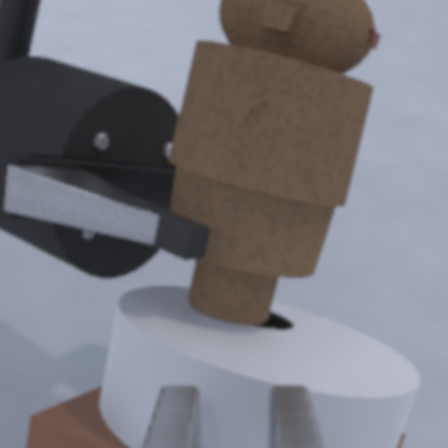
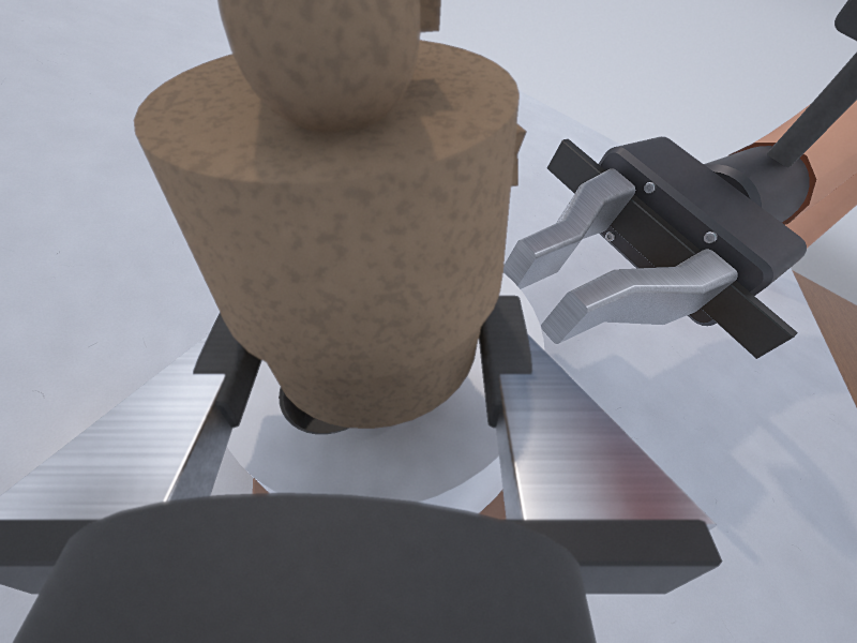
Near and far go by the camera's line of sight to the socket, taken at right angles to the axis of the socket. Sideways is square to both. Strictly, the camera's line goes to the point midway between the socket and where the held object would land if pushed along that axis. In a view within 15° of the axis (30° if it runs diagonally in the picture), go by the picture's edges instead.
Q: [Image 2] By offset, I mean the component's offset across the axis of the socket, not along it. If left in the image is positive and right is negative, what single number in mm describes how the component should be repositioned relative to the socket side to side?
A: +13.8 mm
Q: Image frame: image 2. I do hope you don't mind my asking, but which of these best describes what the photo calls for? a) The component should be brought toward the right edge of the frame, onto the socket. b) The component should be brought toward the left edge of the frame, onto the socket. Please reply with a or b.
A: b
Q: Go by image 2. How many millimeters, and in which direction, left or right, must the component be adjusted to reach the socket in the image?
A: 13.8 mm, left
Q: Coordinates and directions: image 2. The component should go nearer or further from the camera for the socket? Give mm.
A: Further, 6.9 mm.
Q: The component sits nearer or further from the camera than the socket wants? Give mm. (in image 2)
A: Nearer, 6.9 mm.
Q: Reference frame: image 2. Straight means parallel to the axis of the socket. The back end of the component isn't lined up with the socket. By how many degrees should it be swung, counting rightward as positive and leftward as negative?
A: -3°
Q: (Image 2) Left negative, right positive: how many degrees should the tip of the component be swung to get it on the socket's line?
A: 3°
